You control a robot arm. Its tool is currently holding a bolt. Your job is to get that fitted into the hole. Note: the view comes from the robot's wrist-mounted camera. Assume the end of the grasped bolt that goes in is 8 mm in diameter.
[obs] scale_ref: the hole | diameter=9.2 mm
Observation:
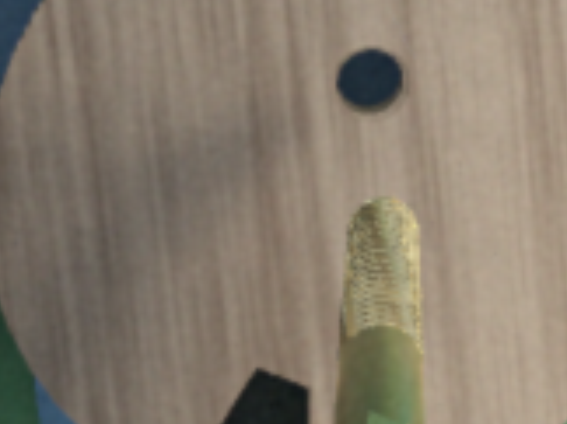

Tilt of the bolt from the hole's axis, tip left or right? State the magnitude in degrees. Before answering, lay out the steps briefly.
Tip at (382, 230)
30 mm back along its center line: (380, 387)
If it were straight, that would be at (421, 409)
The difference has a component of 35.3 px left
At about 11.41 px/mm, that's 35.3 / 11.41 = 3.1 mm
Its rear end leans asin(3.1 / 30) = 6° that way, so its tip points right
Answer: Right, 6°
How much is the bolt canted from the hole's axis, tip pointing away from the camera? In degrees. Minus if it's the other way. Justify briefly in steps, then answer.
Tip at (382, 230)
30 mm back along its center line: (380, 387)
If it were straight, that would be at (421, 409)
The difference has a component of 30.6 px closer to the camera
At about 10.55 px/mm, that's 30.6 / 10.55 = 2.9 mm
Its rear end leans asin(2.9 / 30) = 6° that way, so its tip points farther from the camera
Answer: +6
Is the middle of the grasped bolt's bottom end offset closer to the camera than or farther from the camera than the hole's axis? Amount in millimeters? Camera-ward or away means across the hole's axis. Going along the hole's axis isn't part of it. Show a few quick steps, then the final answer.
Tip at (382, 230), hole at (370, 84)
Gap along the axis ≈ 35.7 mm
Pushed straight in, it lands at (352, 91)
Its miss has a component of 1.8 px farther from the camera
Scale that way ≈ 7.03 px/mm
Offset = 1.8 / 7.03 = 0.3 mm
Answer: Farther, 0.3 mm
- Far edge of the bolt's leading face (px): (390, 263)
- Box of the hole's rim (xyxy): [337, 51, 404, 117]
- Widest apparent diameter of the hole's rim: 68 px
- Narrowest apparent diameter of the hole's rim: 64 px
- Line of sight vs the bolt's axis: 25°
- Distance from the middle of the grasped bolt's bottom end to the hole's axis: 2.6 mm
